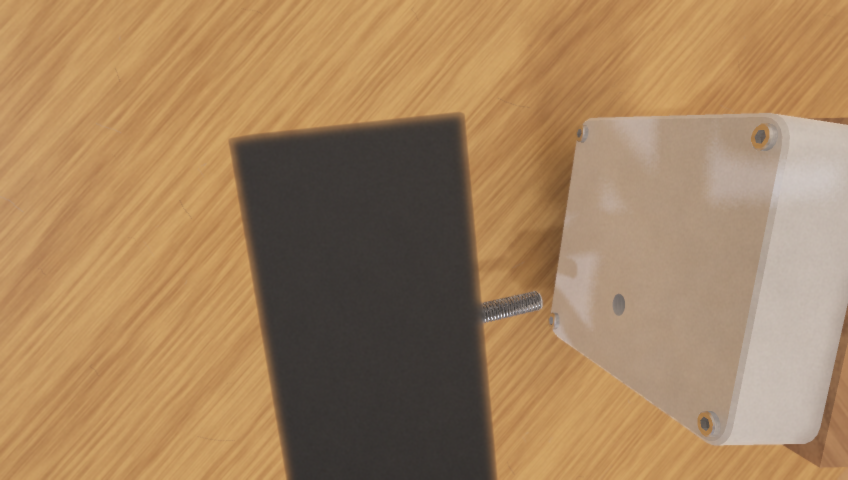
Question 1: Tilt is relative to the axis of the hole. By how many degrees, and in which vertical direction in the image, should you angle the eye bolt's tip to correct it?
14° down
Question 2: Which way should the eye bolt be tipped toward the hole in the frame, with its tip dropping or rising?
dropping
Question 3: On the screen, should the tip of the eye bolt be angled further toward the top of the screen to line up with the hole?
No
